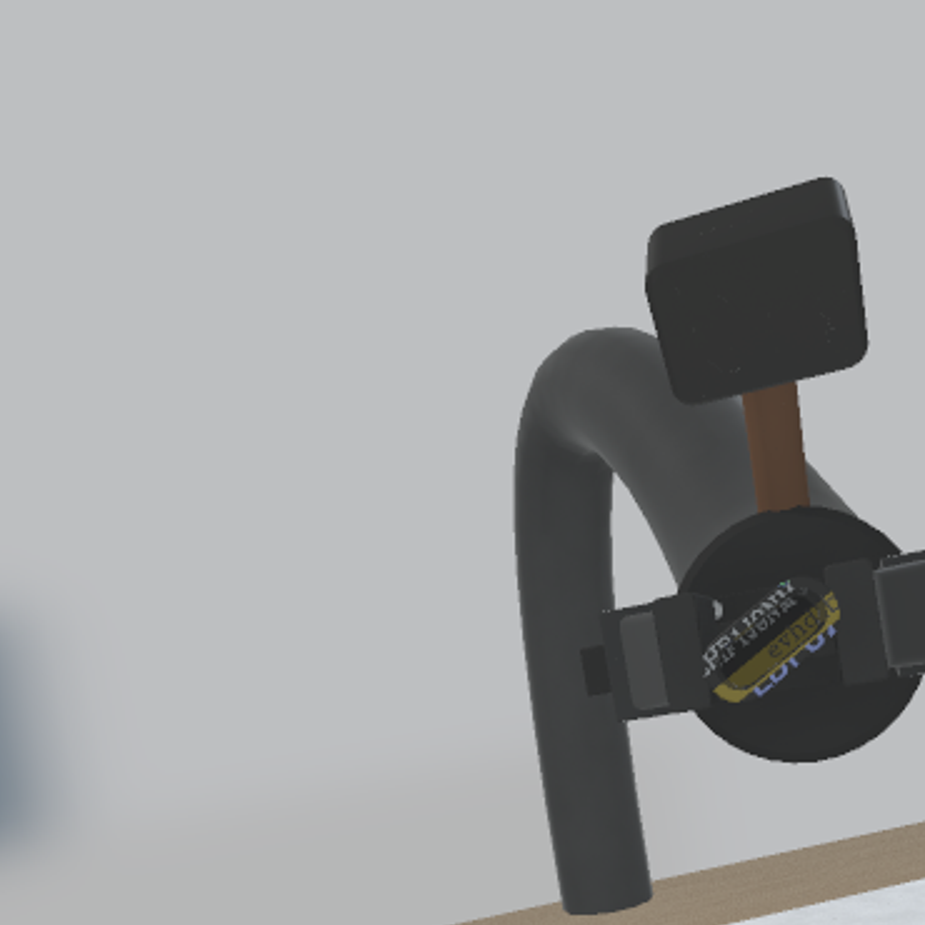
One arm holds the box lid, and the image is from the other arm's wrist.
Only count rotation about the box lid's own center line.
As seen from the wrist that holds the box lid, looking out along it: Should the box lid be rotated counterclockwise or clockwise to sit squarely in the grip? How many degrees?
counterclockwise, 31 deg

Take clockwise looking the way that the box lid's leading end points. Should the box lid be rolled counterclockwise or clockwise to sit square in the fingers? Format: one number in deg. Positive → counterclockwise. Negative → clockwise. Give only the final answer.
+31

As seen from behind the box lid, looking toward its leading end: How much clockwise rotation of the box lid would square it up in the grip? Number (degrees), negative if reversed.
-31

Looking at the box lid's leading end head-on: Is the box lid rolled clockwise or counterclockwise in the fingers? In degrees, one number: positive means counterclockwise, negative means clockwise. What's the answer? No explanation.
+31
